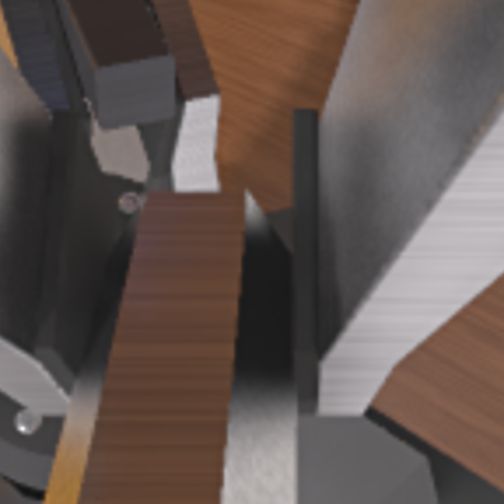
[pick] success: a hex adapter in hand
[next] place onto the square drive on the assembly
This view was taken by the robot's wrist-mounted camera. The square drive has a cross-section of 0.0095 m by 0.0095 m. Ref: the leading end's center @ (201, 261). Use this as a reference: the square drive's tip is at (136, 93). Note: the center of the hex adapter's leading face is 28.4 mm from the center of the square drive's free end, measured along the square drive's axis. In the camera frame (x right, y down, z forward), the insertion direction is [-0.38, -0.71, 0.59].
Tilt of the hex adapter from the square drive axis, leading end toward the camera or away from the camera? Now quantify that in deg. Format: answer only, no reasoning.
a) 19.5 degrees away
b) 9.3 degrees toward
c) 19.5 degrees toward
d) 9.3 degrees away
a
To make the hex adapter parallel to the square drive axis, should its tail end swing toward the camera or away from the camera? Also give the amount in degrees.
Away, 19.5 degrees
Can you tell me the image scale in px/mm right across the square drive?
8.5
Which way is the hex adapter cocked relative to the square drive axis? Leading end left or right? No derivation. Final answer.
Right
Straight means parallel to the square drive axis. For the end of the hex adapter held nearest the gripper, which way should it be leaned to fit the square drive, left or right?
right
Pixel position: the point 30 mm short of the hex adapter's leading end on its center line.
(174, 472)
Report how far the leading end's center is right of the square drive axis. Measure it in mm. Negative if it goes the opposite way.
-1
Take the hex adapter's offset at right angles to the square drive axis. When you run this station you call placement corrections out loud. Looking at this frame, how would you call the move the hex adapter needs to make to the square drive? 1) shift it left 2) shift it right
2
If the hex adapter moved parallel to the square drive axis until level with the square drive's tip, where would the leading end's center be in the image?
(124, 93)
